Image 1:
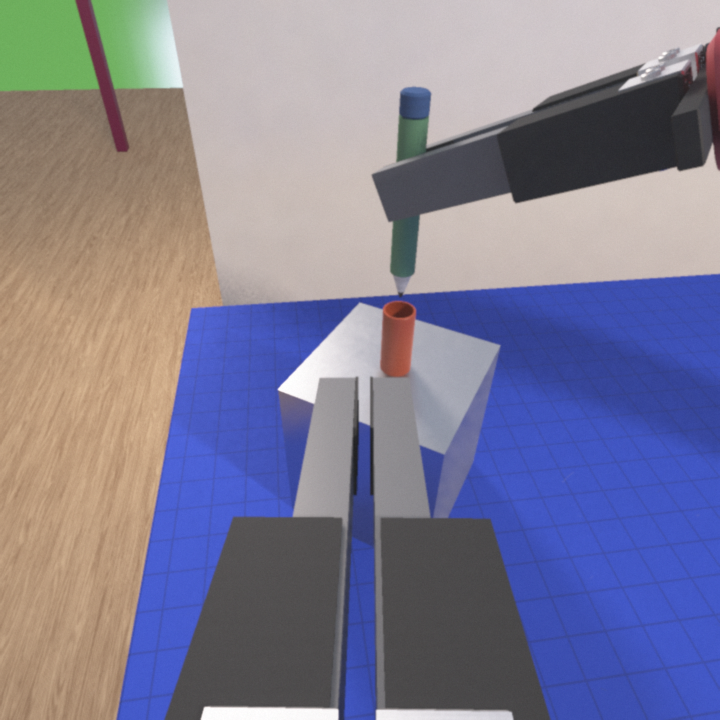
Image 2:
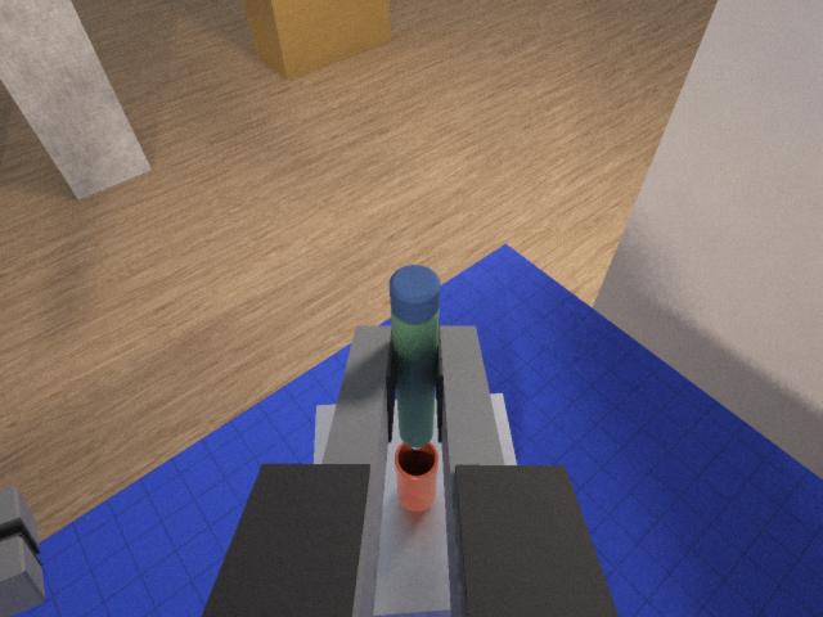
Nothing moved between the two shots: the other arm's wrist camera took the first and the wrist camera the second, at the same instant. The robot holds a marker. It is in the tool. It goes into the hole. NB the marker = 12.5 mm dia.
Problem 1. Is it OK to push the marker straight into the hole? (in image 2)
Yes. It's lined up and straight, so guide it straight in.
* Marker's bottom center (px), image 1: (400, 297)
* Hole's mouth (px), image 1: (399, 309)
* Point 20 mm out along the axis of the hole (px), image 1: (401, 276)
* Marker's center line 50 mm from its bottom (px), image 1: (407, 204)
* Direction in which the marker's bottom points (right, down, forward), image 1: [-0.01, 0.77, 0.64]
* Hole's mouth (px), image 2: (416, 457)
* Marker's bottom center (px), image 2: (416, 449)
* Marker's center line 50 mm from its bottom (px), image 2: (415, 382)
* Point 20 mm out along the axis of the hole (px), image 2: (416, 435)
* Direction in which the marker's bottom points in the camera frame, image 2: [0.01, 0.63, 0.78]
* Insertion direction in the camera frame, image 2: [0.01, 0.63, 0.78]
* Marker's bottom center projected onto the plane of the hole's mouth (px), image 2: (416, 457)
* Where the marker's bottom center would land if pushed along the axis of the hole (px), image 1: (399, 309)
